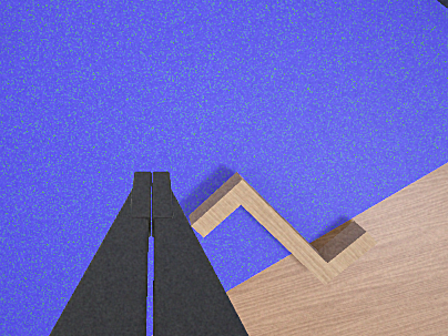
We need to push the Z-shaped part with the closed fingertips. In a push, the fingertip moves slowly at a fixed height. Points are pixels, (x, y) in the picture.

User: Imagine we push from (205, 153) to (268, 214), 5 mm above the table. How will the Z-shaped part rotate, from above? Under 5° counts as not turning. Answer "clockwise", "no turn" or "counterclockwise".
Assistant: no turn
